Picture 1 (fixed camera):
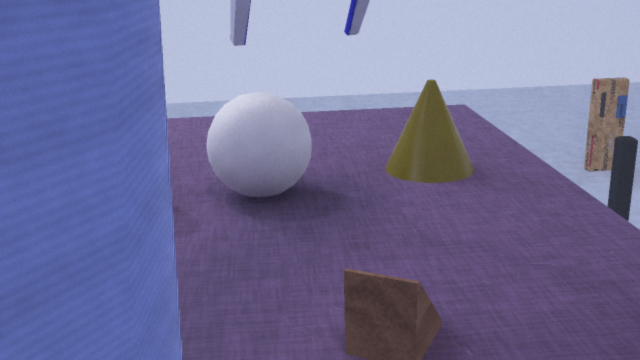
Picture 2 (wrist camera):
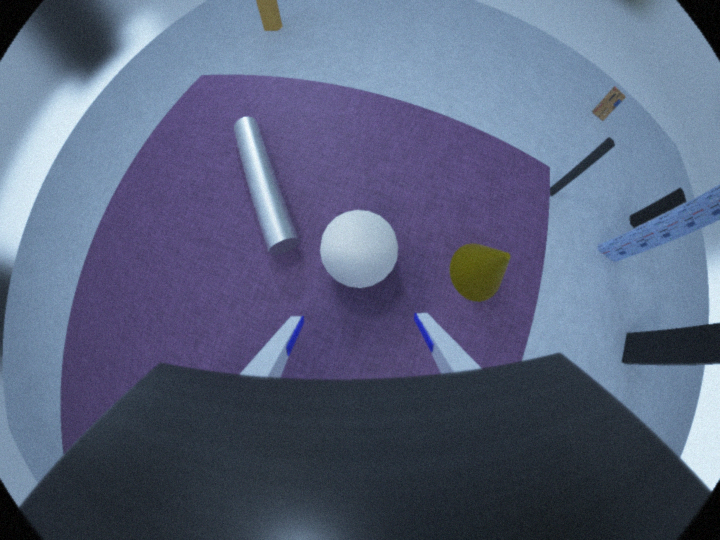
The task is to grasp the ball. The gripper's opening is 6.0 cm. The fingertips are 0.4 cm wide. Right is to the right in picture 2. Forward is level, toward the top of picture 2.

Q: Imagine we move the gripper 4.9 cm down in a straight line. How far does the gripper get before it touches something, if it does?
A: All the way
